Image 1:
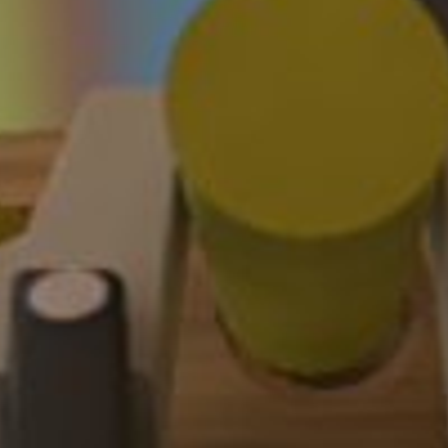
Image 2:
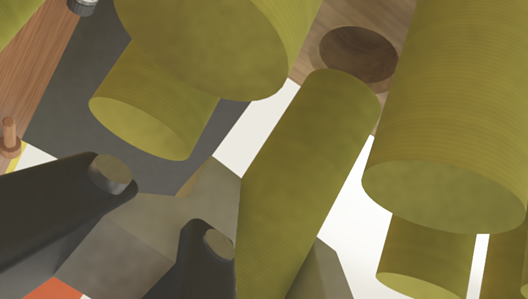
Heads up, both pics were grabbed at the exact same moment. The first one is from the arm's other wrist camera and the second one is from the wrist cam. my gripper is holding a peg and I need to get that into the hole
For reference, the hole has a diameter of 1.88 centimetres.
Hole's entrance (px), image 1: [324, 297]
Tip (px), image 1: [309, 280]
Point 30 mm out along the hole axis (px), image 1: [284, 254]
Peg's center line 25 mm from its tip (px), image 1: [309, 216]
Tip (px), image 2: [341, 98]
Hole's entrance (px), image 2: [355, 63]
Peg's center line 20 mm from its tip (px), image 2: [299, 170]
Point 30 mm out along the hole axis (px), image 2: [313, 174]
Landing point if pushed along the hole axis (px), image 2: [354, 64]
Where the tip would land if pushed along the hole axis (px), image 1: [321, 293]
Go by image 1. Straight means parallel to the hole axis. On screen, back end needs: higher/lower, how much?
Lower, 4°
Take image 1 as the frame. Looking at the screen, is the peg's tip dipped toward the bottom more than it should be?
Yes
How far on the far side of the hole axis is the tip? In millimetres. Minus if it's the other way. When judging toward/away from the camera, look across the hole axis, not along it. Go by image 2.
0.5
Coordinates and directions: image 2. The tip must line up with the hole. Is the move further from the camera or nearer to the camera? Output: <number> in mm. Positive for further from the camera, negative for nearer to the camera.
-0.5
